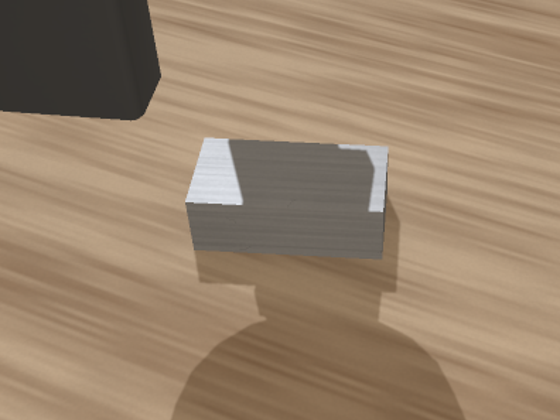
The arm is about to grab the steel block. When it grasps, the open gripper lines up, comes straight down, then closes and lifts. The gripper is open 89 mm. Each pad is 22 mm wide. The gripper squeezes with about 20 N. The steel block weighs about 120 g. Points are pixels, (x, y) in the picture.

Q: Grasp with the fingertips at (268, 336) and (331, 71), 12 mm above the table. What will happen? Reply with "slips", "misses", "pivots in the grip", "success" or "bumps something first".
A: success
